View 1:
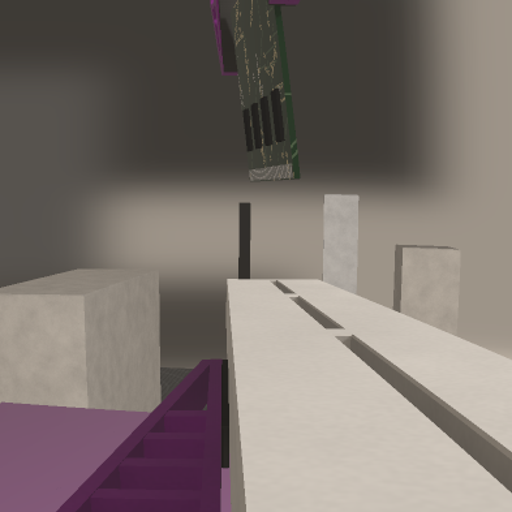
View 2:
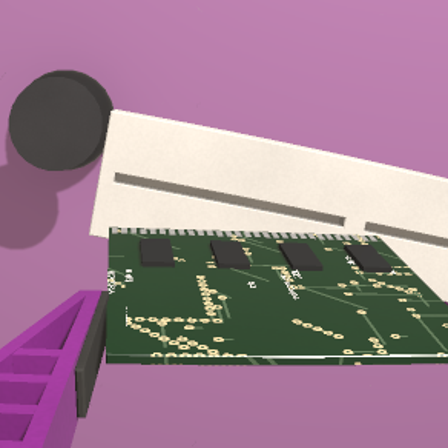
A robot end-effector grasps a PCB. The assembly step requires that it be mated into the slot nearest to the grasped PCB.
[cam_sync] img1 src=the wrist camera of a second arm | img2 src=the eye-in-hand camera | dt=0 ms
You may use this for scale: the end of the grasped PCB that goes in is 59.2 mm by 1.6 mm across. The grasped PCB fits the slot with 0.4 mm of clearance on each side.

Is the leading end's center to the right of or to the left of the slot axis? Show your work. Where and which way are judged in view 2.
Leading end at (247, 234), slot at (231, 200)
Gap along the axis ≈ 30.6 mm
Pushed straight in, it lands at (236, 212)
Its miss has a component of 5.2 px to the right
Scale that way ≈ 3.94 px/mm
Offset = 5.2 / 3.94 = 1.3 mm
Answer: right
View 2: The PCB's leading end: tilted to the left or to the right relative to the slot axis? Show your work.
Leading end at (247, 234)
50 mm back along its center line: (299, 335)
If it were straight, that would be at (277, 296)
The difference has a component of 23.3 px to the right
At about 6.46 px/mm, that's 23.3 / 6.46 = 3.6 mm
Its tail end leans asin(3.6 / 50) = 4° that way, so its leading end points to the left
Answer: left
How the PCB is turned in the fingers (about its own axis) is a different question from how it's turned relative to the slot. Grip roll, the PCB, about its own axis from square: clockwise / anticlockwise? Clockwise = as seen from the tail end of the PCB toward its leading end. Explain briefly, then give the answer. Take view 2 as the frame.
Across its leading end, its midline runs from (113, 230) to (373, 238)
Square in the fingers, that would run from (113, 236) to (374, 233)
So it's rolled about 3° clockwise
Answer: clockwise
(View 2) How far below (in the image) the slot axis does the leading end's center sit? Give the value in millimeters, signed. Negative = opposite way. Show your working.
Leading end at (247, 234), slot at (231, 200)
Gap along the axis ≈ 30.6 mm
Pushed straight in, it lands at (236, 212)
Its miss has a component of 12.1 px toward the bottom of the picture
Scale that way ≈ 3.92 px/mm
Offset = 12.1 / 3.92 = 3.1 mm
Answer: 3.1
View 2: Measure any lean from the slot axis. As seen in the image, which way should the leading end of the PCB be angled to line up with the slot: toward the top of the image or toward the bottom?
bottom
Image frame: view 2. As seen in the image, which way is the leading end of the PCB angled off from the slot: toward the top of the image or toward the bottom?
top
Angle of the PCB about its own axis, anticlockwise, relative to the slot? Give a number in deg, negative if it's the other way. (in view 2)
8
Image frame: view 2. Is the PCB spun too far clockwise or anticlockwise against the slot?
anticlockwise
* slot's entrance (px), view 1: (280, 285)
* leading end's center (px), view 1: (271, 180)
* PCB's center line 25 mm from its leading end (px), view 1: (261, 95)
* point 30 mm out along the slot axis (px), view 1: (280, 183)
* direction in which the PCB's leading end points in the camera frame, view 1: [0.11, 0.97, 0.22]
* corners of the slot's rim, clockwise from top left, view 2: (115, 173), (344, 218), (342, 227), (114, 182)
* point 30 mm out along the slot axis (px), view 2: (241, 220)
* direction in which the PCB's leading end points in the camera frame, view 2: [-0.10, -0.33, 0.94]
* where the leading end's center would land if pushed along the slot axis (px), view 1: (271, 286)
